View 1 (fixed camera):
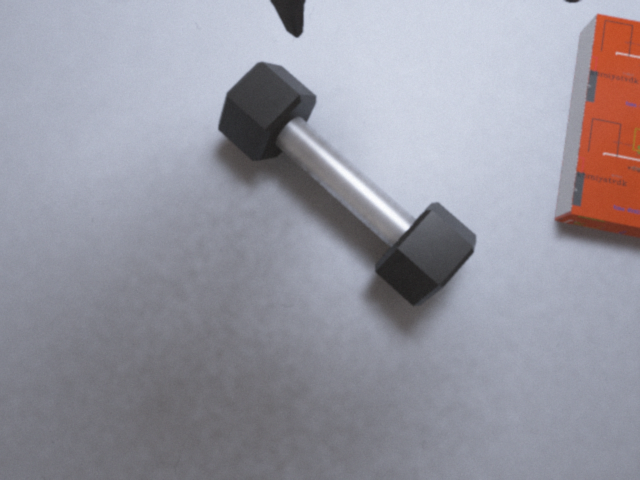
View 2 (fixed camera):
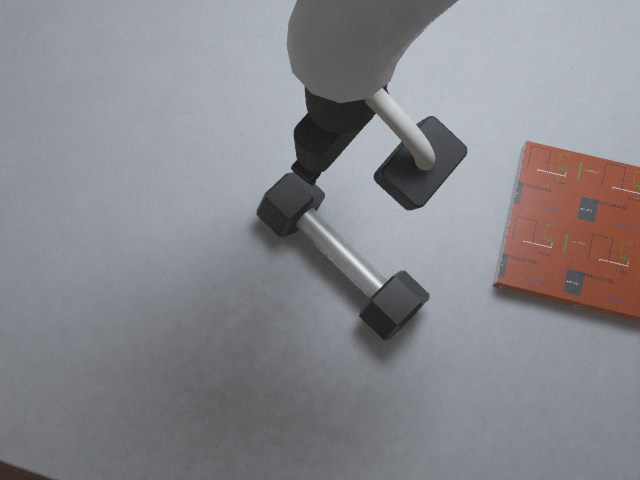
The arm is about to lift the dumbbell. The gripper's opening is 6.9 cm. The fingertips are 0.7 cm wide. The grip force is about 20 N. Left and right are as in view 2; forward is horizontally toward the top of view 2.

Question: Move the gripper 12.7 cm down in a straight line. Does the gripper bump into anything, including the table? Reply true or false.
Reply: true
